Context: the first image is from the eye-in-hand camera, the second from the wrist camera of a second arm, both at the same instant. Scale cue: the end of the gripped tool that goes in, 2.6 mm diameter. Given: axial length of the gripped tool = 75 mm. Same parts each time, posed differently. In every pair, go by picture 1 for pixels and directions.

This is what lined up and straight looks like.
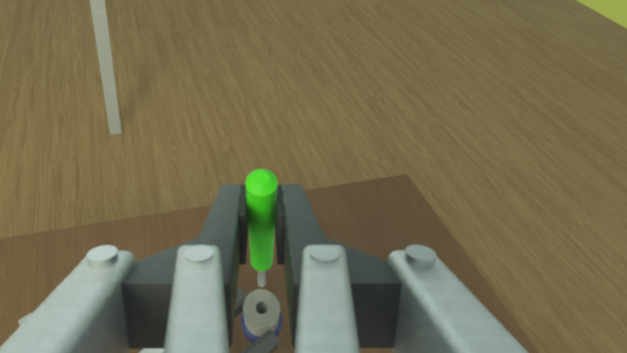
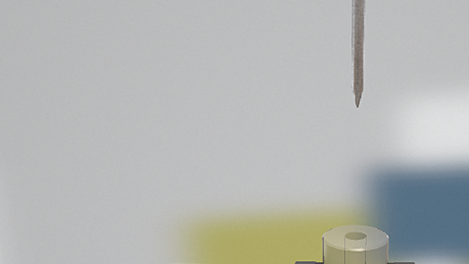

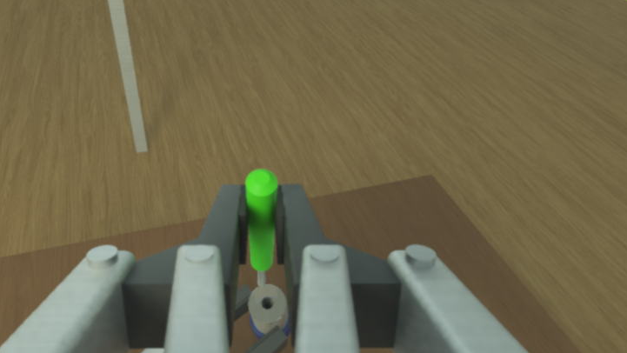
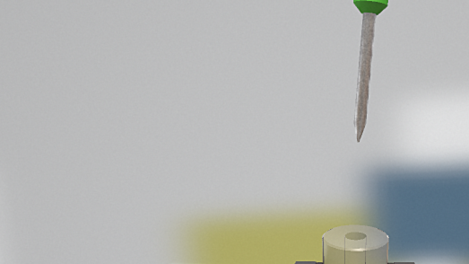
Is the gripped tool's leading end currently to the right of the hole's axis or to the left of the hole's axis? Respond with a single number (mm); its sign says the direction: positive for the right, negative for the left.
-0.8

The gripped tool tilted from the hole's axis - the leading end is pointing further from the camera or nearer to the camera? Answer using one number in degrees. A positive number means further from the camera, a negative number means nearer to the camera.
+3

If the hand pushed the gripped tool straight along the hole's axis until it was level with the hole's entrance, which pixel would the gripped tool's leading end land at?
(266, 305)

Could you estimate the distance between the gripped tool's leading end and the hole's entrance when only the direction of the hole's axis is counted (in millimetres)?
21.9

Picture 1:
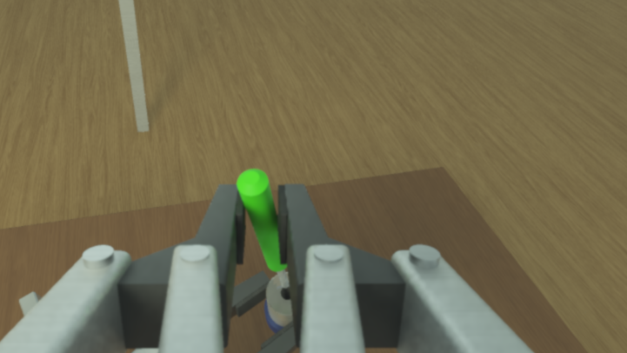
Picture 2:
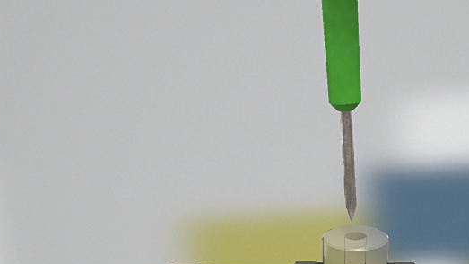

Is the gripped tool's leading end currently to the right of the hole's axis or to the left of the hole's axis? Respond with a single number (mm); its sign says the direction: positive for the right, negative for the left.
-0.5

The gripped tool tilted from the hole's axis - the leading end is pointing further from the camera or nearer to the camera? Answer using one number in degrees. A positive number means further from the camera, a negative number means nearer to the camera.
0

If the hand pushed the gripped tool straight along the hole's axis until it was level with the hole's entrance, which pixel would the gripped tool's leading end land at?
(286, 290)

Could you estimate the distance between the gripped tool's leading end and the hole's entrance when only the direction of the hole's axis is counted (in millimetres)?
3.8

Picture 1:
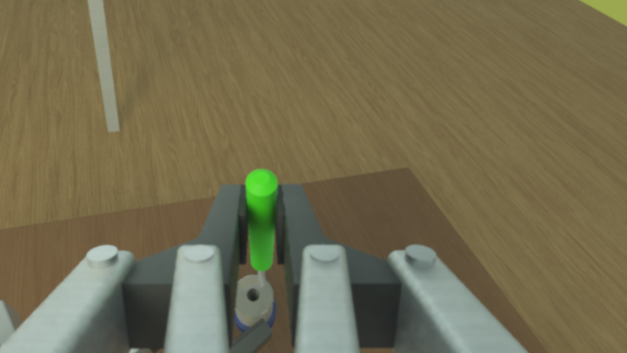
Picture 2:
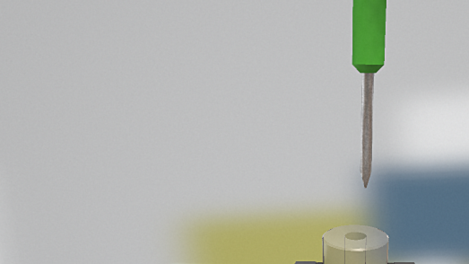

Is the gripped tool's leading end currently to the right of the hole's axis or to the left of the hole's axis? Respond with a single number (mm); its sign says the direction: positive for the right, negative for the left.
+3.2

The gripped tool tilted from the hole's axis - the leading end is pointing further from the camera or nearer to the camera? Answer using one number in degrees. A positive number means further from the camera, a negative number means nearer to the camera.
0

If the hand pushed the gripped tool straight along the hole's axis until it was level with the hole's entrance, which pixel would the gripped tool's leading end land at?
(261, 295)

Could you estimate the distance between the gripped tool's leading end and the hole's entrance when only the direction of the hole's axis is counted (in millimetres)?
10.9

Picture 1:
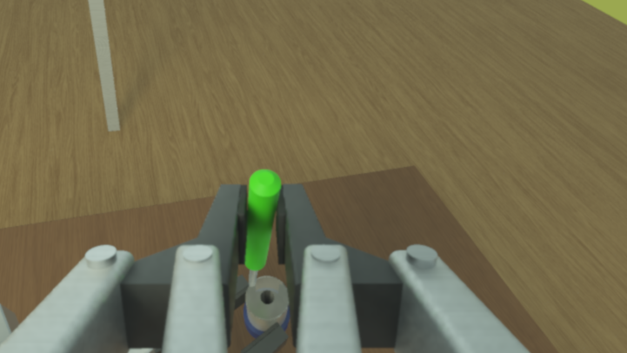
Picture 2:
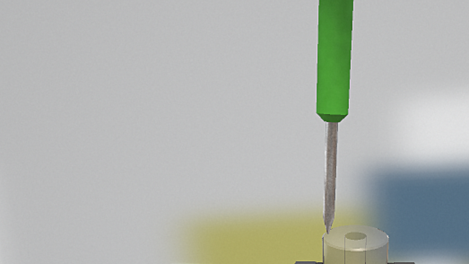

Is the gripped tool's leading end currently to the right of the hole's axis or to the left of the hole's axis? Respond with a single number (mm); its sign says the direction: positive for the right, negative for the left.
-5.5

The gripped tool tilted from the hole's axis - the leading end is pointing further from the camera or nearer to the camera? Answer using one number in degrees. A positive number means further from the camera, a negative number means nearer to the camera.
0

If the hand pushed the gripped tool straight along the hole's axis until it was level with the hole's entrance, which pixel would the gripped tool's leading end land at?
(251, 287)

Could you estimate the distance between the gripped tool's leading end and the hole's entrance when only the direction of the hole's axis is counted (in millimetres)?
1.3

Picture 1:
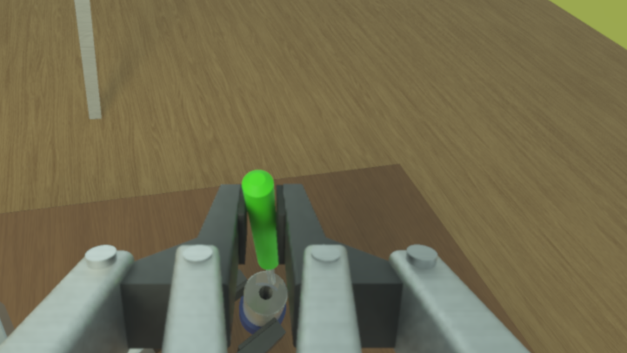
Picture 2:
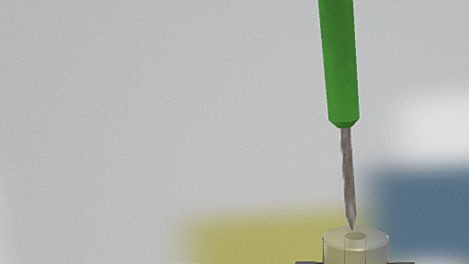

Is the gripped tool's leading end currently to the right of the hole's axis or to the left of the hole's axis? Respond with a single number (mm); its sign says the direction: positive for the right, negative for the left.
+1.5

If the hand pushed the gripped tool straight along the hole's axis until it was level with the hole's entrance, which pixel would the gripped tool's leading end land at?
(272, 284)

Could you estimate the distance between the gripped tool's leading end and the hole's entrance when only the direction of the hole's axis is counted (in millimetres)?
0.2
